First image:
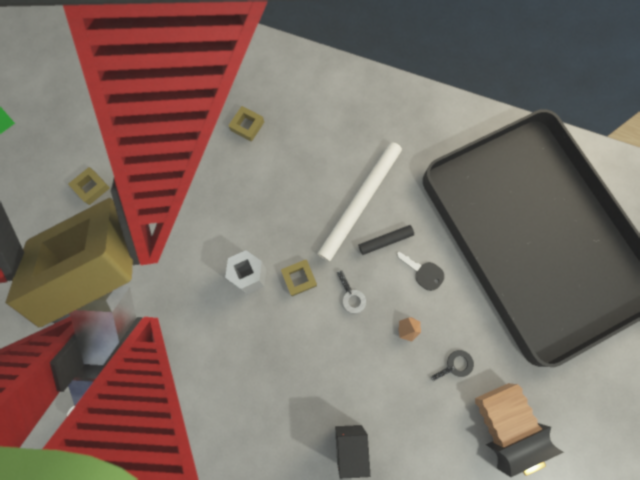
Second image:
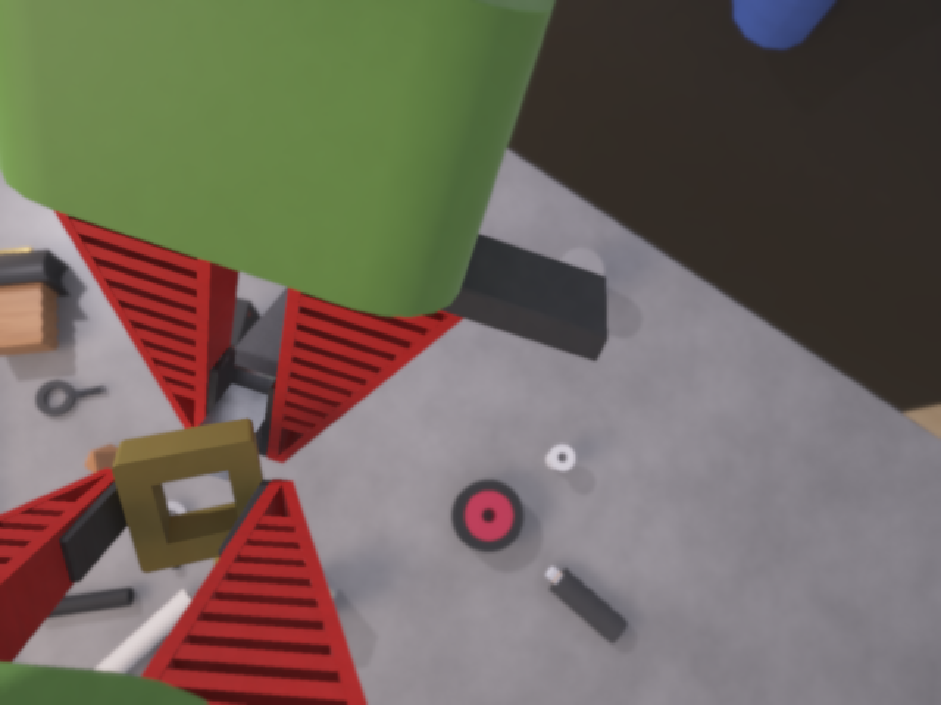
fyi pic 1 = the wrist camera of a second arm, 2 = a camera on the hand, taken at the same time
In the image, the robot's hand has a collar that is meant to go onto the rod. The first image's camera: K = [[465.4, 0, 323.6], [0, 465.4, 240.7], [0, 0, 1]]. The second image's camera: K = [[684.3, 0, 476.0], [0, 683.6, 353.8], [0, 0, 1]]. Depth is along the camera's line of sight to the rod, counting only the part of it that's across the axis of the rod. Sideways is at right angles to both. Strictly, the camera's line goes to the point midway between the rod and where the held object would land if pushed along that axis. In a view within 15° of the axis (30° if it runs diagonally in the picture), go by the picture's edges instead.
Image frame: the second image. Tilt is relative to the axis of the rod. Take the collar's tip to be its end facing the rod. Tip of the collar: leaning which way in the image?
Left

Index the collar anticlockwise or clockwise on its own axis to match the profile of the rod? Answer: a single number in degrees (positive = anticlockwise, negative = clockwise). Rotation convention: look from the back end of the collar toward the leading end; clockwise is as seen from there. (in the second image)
-18

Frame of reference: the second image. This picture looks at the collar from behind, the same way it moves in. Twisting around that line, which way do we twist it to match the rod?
Clockwise.

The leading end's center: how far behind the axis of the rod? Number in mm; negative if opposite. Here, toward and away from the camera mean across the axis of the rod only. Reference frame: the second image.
-1.5

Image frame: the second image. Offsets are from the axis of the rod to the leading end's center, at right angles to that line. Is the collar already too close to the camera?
Yes

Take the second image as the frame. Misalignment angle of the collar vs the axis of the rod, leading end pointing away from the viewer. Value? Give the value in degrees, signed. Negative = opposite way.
22

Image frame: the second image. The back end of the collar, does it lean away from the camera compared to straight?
No

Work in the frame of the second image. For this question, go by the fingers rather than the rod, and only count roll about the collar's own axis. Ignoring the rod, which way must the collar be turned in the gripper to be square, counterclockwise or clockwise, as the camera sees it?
It must be turned clockwise in the gripper.
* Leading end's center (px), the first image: (90, 272)
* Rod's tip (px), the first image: (98, 291)
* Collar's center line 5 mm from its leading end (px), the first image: (75, 258)
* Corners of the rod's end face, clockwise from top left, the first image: (91, 282), (118, 284), (106, 300), (78, 298)
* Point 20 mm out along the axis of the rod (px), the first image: (81, 221)
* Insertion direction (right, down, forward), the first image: [-0.04, 0.87, 0.50]
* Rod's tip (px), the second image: (213, 464)
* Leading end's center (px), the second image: (198, 480)
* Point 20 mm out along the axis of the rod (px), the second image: (164, 533)
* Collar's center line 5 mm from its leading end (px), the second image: (198, 494)
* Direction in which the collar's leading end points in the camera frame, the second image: [-0.32, -0.37, 0.87]
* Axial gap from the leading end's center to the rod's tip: 6.9 mm
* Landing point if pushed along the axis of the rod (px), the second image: (214, 458)
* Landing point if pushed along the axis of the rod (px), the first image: (95, 294)

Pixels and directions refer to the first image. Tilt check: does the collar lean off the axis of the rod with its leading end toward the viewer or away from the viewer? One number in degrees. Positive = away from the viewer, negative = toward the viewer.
0
